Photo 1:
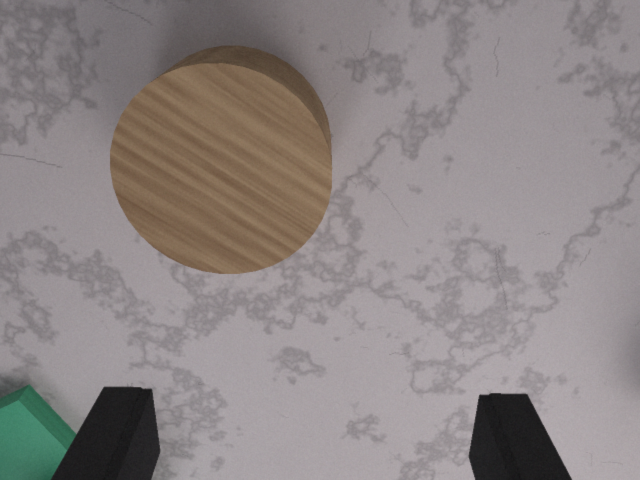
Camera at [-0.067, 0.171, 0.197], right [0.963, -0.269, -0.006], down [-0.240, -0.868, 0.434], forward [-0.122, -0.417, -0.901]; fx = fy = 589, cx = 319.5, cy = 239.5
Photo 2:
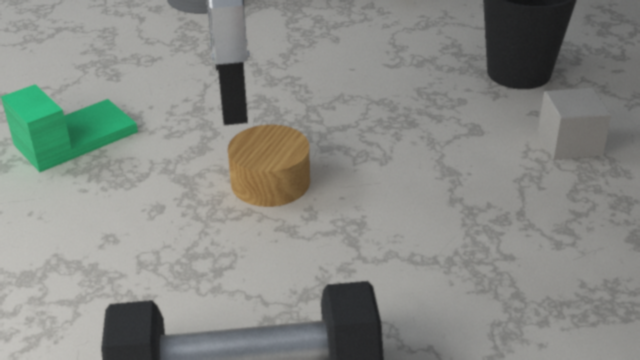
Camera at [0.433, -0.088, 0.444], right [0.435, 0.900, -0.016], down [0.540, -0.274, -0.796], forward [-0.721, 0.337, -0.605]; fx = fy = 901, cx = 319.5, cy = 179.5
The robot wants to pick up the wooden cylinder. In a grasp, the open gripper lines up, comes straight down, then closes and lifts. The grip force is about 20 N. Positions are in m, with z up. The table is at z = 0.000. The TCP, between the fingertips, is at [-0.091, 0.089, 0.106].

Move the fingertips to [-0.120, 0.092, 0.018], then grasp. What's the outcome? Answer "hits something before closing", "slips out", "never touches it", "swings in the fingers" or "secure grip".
slips out

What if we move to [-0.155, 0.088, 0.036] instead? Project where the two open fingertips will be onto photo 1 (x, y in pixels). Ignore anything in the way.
[28, 309] and [227, 313]

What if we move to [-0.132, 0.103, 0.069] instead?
[24, 311] and [274, 316]

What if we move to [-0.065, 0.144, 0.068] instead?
[216, 82] and [512, 88]
